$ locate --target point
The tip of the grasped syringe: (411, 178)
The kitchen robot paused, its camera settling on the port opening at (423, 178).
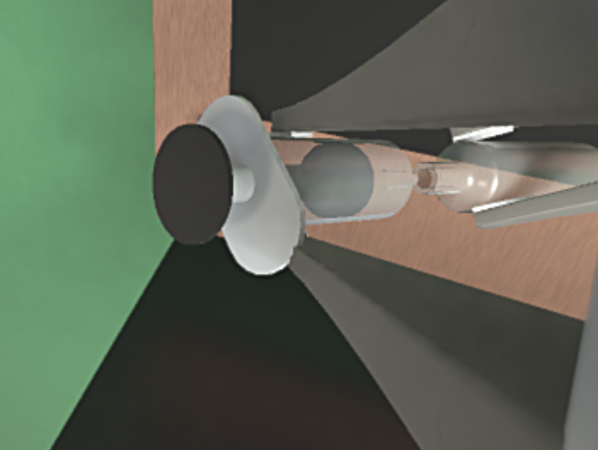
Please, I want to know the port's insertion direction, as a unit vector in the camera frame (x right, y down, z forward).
[0.87, -0.05, 0.49]
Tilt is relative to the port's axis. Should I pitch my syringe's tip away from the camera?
No.
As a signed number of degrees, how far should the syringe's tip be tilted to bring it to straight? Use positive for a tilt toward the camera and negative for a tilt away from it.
+6°
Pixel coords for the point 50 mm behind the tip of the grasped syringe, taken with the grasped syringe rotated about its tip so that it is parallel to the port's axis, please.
(270, 182)
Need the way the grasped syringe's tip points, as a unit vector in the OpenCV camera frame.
[0.82, -0.05, 0.58]
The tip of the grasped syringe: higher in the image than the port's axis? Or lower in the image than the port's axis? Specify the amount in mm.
0.0 mm
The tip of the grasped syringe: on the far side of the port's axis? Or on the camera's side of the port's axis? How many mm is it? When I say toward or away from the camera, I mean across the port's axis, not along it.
0.0 mm
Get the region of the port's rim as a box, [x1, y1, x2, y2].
[414, 168, 432, 188]
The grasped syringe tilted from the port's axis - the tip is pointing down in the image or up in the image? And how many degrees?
0 deg
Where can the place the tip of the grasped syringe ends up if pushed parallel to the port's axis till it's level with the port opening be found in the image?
(423, 178)
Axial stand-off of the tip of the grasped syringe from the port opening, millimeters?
5.0 mm
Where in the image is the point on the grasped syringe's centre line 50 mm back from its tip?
(284, 182)
